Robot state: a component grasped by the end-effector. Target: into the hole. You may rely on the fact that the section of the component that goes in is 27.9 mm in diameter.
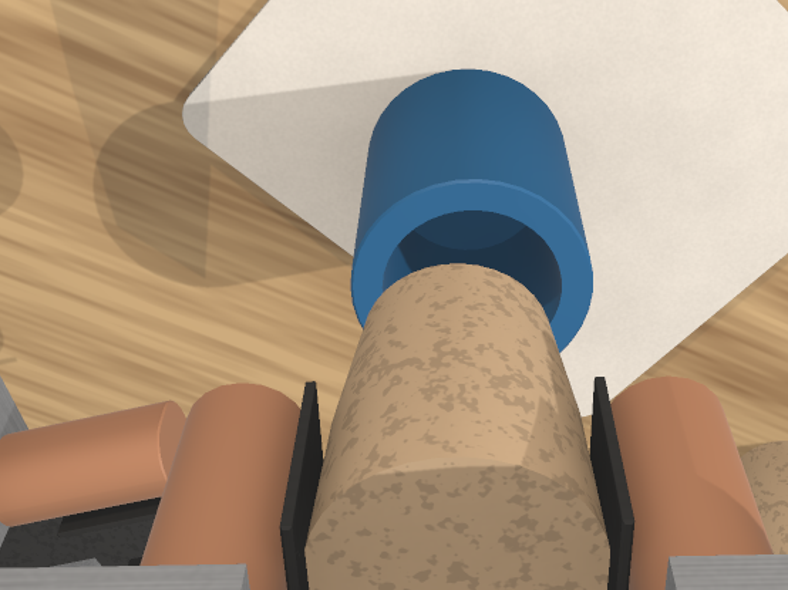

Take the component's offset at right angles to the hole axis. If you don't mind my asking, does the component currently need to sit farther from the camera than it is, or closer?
farther
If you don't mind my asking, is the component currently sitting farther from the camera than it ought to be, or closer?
closer
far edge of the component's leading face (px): [459, 416]
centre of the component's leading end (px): [457, 343]
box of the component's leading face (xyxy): [362, 264, 550, 416]
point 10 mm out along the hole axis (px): [473, 325]
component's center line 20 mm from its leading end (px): [457, 451]
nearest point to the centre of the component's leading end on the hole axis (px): [477, 428]
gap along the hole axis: 34.4 mm
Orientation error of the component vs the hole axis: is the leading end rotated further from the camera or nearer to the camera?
nearer
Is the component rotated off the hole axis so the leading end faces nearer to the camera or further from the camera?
nearer
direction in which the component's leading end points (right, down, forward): [-0.01, -0.53, 0.85]
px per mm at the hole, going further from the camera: 5.4
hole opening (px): [472, 289]
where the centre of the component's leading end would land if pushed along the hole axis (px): [454, 214]
